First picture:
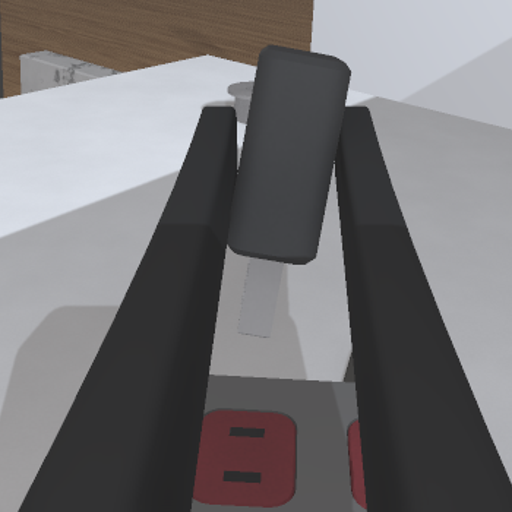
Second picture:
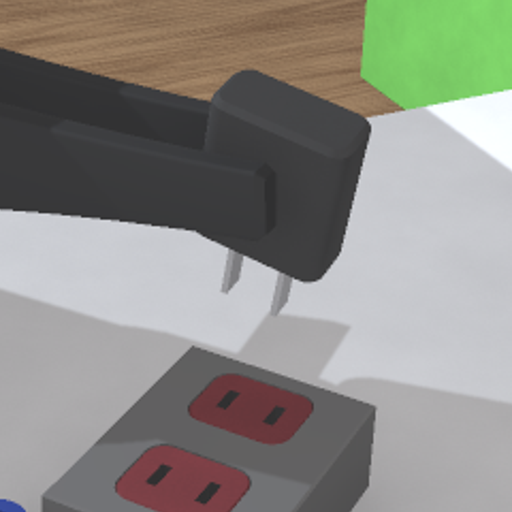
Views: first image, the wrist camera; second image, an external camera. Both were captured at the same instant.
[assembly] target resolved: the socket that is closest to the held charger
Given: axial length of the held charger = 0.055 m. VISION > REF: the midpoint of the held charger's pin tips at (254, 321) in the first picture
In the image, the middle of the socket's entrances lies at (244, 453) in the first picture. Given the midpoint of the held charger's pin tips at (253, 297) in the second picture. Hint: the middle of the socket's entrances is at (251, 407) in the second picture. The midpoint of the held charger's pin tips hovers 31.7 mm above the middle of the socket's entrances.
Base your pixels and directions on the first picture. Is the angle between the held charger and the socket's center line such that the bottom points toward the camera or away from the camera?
Toward

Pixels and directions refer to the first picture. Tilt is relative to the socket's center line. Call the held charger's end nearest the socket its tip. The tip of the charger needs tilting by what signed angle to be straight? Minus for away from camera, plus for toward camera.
-11°

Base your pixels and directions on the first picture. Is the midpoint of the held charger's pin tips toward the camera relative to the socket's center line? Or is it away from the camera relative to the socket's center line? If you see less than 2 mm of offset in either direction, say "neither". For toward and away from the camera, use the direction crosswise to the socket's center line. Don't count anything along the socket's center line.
neither

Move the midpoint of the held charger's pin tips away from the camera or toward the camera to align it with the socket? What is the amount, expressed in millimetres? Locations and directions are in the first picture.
Away, 0.3 mm

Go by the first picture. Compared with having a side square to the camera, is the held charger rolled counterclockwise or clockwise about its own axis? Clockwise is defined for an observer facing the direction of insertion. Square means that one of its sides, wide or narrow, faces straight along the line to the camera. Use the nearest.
Counterclockwise

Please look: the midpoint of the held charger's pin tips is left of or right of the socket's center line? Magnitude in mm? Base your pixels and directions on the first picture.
Right, 0.5 mm

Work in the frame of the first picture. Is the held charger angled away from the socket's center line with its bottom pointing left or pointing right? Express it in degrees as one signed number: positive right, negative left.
-7

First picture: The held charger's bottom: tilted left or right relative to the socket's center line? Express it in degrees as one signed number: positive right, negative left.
-7

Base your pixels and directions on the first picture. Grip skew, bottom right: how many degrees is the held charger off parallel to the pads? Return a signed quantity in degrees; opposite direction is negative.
-10

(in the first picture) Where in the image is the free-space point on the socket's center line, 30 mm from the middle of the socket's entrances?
(251, 328)

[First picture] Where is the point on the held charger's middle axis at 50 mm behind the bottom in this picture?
(300, 76)

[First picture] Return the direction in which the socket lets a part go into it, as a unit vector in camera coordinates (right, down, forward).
[-0.07, 0.96, 0.25]

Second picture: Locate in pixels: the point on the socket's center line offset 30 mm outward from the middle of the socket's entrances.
(255, 303)

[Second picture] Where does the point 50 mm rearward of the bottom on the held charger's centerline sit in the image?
(289, 125)

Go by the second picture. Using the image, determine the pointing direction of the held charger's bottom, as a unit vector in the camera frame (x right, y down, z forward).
[-0.15, 0.73, 0.66]

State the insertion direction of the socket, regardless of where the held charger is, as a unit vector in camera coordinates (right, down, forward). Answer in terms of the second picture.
[-0.04, 0.86, 0.51]

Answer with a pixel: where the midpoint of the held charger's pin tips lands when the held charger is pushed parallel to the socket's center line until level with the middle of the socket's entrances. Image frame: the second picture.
(249, 408)

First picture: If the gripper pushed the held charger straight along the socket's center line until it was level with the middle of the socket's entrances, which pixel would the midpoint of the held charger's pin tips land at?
(247, 454)
